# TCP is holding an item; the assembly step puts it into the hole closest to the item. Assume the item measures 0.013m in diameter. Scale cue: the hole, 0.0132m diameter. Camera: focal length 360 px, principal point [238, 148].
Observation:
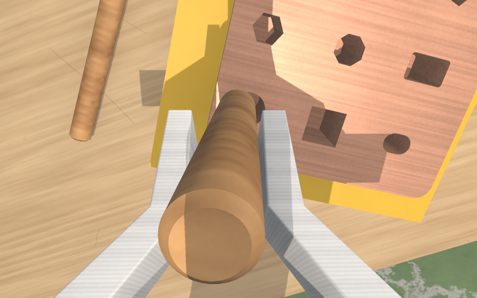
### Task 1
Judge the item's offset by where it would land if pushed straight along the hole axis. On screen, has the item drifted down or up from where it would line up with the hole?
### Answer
Up

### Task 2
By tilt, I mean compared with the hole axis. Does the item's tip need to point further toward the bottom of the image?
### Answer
No

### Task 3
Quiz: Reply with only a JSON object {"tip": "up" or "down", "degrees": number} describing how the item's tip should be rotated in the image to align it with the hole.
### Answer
{"tip": "up", "degrees": 3}

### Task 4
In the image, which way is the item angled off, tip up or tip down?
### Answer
Tip down

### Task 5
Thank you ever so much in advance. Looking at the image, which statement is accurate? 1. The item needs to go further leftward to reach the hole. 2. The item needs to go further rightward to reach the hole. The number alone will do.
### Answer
2

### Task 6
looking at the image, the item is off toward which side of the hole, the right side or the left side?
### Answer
the left side

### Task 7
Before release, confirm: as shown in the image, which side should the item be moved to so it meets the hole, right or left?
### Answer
Right

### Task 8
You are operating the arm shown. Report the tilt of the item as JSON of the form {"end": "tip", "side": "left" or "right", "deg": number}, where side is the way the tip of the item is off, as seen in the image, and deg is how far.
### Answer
{"end": "tip", "side": "right", "deg": 4}
